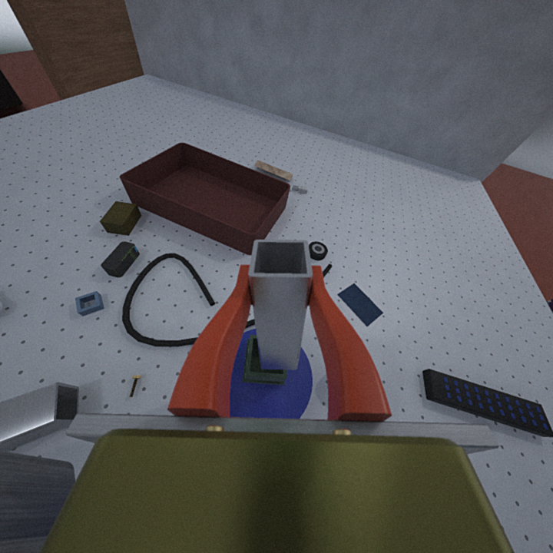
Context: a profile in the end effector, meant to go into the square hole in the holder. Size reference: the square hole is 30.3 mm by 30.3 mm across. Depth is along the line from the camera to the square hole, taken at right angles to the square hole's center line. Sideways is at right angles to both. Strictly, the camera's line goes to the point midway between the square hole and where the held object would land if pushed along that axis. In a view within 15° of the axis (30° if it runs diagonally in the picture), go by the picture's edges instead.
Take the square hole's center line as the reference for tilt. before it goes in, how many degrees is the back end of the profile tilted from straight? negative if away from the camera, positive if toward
-5°

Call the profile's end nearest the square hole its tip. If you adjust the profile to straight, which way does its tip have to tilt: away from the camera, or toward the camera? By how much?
Away from the camera, 5 degrees

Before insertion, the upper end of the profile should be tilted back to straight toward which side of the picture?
Right

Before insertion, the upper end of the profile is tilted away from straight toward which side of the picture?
Left

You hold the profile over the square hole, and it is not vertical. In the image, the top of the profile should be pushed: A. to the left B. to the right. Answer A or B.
B

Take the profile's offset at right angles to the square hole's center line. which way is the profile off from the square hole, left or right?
right

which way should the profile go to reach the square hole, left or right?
left

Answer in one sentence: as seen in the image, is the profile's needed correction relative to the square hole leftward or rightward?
Its needed correction is leftward.
